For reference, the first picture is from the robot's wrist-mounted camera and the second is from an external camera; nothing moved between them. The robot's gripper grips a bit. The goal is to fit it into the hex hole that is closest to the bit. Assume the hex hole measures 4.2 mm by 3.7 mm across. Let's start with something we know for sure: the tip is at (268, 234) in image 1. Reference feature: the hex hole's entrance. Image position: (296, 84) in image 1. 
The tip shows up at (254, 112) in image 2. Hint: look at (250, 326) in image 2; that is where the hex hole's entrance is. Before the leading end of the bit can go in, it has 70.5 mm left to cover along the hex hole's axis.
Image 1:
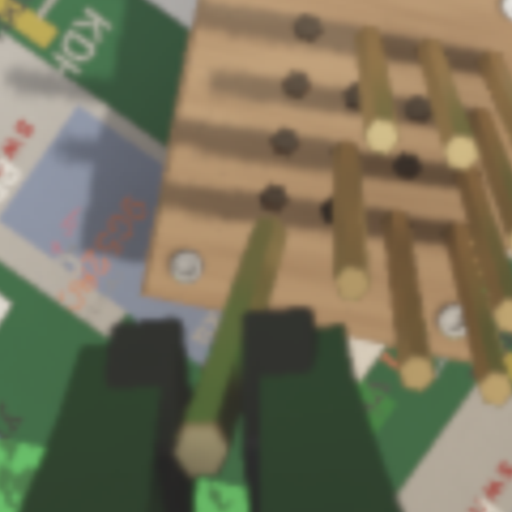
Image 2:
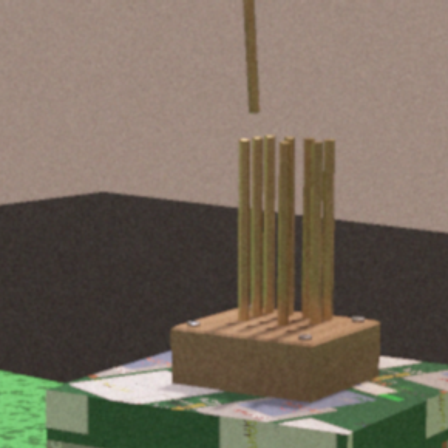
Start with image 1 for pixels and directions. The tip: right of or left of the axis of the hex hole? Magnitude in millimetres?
left, 1.6 mm
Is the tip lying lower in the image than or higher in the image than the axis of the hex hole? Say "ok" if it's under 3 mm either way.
ok
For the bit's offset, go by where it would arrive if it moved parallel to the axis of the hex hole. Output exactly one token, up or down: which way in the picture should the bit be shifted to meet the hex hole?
up
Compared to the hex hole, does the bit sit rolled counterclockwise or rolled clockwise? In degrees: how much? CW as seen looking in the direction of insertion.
Can't tell exactly from this view: probably between 9.0° counterclockwise and 43.0° counterclockwise. A closer look or another angle would help.
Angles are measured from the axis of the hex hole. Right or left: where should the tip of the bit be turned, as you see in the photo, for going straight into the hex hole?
left
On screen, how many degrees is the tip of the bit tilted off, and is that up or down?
2.7°, down
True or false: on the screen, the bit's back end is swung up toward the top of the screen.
True
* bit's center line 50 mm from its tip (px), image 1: (222, 382)
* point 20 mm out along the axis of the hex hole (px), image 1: (294, 114)
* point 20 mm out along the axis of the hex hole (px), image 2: (251, 266)
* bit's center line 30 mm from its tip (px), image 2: (249, 18)
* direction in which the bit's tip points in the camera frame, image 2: [0.05, 0.97, 0.23]
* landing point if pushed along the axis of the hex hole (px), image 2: (253, 327)
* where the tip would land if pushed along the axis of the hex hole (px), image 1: (284, 96)
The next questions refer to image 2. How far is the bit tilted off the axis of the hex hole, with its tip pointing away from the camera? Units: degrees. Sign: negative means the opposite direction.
1.1
